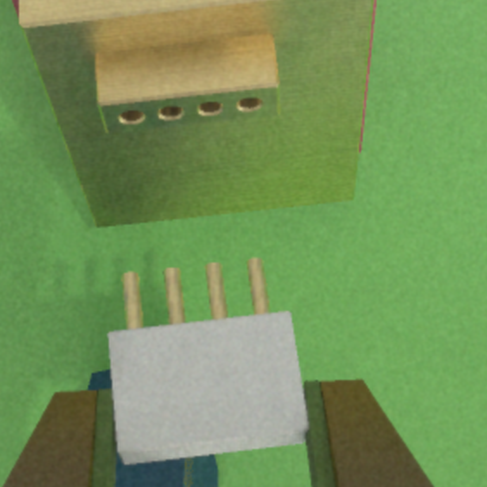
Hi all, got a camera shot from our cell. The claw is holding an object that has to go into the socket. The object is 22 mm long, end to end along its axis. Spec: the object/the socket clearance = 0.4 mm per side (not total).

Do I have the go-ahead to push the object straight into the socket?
No. Tilt the object's back end 2 deg to the near side, pivoting on its leading end. Turn it 3 deg counterclockwise, as seen from its back end. Shift the object 1.5 mm right and 2.2 mm to the near side. Then push it straight in.

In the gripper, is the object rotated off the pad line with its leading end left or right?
left
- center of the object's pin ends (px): (192, 268)
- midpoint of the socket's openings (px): (190, 110)
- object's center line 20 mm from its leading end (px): (211, 430)
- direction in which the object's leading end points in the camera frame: [-0.12, -0.90, 0.43]
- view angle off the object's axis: 68 deg
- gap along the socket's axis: 21.0 mm
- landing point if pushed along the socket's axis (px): (180, 120)
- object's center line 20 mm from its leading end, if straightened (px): (205, 429)
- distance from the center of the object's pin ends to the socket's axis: 2.6 mm
